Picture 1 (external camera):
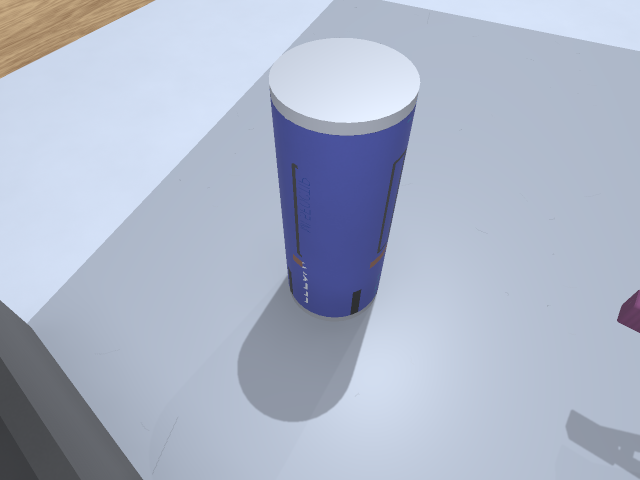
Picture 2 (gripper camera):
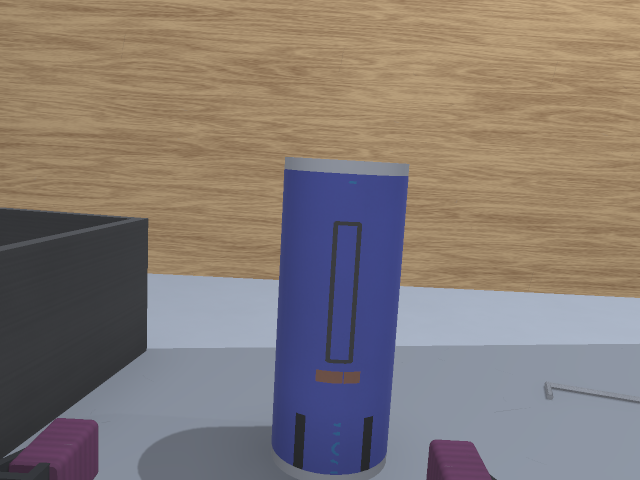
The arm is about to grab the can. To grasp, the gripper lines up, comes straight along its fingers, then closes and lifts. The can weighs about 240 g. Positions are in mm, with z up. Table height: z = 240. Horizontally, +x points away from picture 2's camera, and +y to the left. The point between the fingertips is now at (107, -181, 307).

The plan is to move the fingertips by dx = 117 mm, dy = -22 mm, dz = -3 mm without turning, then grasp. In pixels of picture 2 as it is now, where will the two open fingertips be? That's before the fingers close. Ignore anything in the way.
(256, 319) and (426, 329)

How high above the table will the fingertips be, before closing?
64 mm

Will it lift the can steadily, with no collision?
Yes.
